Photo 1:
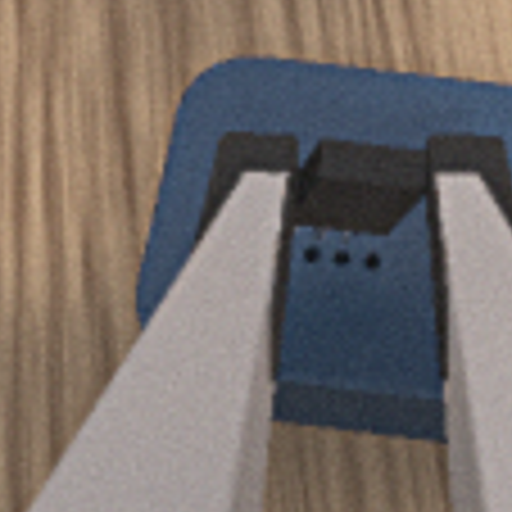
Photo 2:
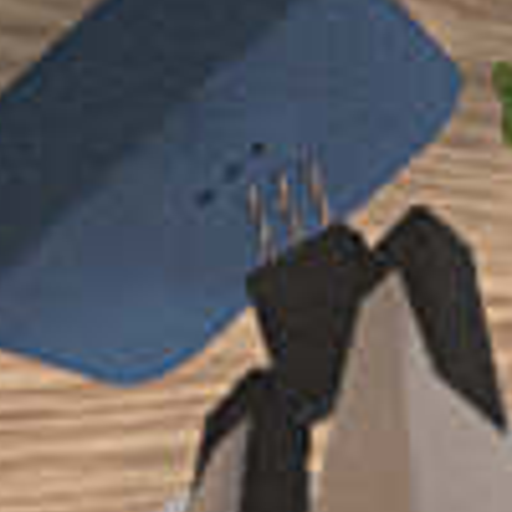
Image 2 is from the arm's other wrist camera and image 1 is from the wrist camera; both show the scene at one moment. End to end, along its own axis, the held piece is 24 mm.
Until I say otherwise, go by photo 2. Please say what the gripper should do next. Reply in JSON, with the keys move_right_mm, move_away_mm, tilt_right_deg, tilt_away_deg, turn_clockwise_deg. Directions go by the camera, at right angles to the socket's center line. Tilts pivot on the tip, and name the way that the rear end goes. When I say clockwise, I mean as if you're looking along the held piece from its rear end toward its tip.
{"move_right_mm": -3.2, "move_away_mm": -0.4, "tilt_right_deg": 17, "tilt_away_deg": 1, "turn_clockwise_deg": 7}
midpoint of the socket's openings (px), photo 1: (342, 257)
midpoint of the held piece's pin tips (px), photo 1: (316, 236)
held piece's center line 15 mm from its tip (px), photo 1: (351, 193)
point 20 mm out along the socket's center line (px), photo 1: (340, 181)
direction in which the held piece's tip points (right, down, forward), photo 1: [-0.29, 0.49, 0.82]
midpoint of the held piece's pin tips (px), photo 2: (275, 174)
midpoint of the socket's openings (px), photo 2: (233, 173)
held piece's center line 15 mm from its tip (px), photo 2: (320, 308)
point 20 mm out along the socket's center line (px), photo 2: (345, 322)
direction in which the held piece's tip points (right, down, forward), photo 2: [-0.31, -0.80, 0.52]
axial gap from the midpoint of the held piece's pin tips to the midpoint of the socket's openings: 3 mm
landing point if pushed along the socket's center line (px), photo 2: (260, 155)
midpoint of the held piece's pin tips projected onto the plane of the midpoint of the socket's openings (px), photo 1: (317, 246)
